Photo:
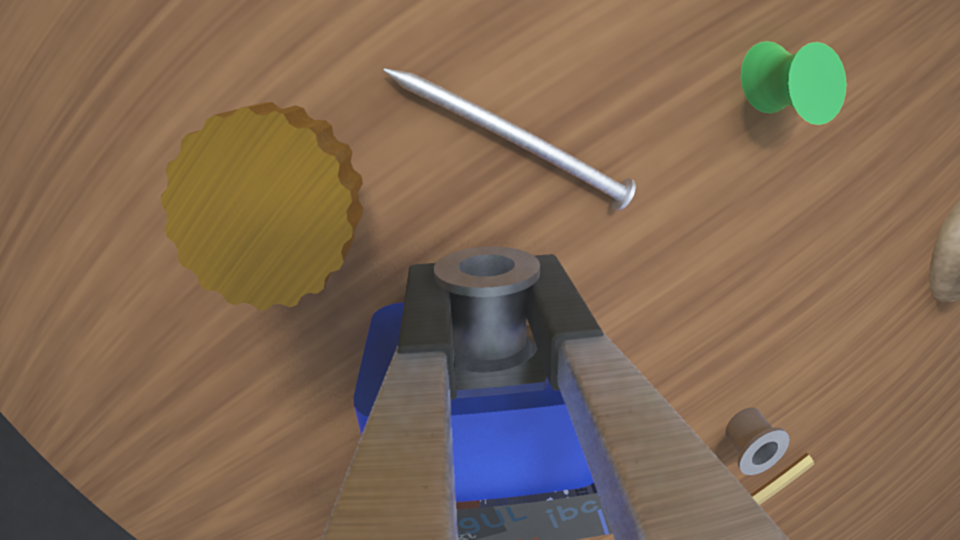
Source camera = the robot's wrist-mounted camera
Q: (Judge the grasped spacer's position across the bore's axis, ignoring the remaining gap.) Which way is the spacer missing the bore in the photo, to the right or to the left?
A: It's missing it to the right.
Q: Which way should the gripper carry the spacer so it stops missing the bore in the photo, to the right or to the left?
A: It should carry it to the left.
